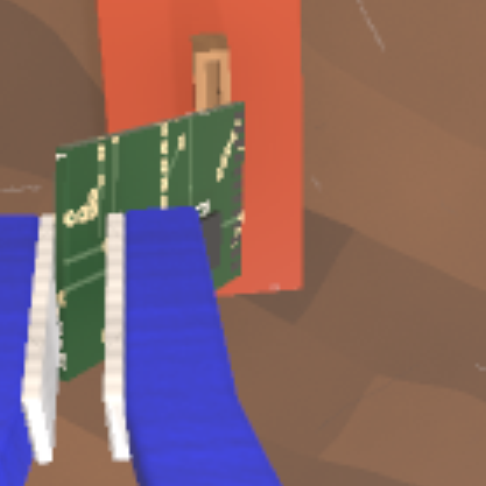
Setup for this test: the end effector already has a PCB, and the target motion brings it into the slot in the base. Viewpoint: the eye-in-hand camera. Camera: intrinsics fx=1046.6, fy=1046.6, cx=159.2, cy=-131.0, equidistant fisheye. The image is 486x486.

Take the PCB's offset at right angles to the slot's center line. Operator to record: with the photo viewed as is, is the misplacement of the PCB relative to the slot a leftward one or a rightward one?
Rightward

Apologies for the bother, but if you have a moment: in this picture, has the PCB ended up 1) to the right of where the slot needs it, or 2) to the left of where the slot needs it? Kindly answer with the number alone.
1

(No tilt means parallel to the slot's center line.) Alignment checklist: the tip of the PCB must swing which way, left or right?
left

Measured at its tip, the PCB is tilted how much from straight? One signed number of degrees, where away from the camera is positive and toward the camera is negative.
+24°

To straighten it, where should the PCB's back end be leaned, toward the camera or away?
It should be leaned away from the camera.

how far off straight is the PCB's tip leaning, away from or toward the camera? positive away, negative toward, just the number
+24°

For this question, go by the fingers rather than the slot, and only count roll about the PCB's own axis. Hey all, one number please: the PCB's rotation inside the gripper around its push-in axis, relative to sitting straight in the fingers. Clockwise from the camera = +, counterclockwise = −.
5°

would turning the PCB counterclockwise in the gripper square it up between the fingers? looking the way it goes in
yes

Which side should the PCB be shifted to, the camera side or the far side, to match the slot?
The camera side, 1 mm.
